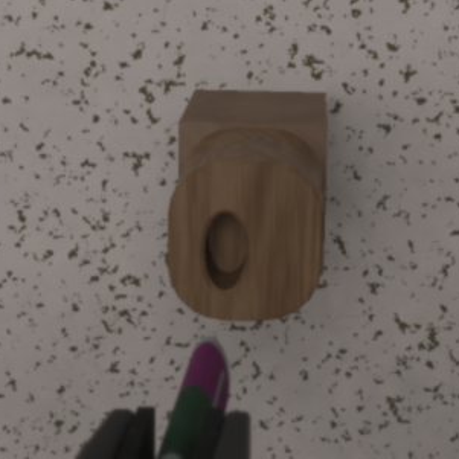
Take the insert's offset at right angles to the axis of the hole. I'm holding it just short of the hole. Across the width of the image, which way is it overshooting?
To the right.
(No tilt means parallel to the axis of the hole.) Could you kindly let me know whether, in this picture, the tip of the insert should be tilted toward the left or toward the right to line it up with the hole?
The tip should be tilted toward the left.
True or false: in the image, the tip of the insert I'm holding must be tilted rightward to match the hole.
False
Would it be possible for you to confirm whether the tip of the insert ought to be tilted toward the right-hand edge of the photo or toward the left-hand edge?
It ought to be tilted toward the left-hand edge.
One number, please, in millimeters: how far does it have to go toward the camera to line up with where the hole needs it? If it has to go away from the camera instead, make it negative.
-3.6 mm
